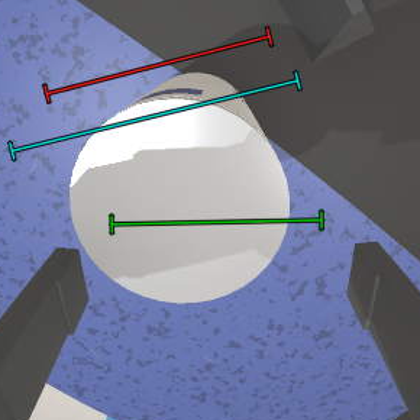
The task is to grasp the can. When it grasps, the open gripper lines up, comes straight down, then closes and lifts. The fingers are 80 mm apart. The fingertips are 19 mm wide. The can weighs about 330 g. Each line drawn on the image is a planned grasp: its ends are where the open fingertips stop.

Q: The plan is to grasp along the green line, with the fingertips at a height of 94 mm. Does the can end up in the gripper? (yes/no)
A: no
